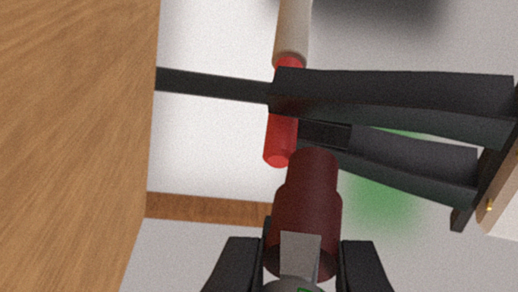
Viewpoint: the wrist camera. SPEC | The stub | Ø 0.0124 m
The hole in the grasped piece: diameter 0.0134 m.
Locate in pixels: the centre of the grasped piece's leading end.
x=313, y=164
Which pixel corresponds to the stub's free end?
x=277, y=162
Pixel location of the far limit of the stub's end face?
x=277, y=168
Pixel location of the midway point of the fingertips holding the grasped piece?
x=300, y=261
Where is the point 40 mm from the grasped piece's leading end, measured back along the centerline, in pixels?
x=299, y=261
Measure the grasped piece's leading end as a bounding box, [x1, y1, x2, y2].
[288, 146, 338, 180]
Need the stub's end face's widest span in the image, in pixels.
22 px
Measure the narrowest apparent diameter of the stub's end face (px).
13 px
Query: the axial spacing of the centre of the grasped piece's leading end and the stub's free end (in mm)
2.8 mm
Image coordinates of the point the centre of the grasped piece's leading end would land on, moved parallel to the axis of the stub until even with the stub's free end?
x=314, y=157
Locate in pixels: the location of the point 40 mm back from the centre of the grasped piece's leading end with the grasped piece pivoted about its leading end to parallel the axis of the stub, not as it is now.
x=308, y=270
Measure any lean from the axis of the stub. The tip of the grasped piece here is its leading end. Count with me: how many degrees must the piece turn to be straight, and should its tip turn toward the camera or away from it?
7 degrees, toward the camera.
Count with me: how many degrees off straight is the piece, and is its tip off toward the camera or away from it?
7 degrees, away from the camera.
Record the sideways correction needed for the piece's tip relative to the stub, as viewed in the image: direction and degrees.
Left, 4°
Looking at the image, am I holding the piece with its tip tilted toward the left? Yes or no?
No
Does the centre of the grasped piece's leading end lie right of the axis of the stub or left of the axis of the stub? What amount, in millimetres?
right, 13.2 mm
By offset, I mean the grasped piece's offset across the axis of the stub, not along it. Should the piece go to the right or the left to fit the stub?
It should go to the left.
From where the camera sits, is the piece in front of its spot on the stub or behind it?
in front
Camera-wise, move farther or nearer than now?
Farther
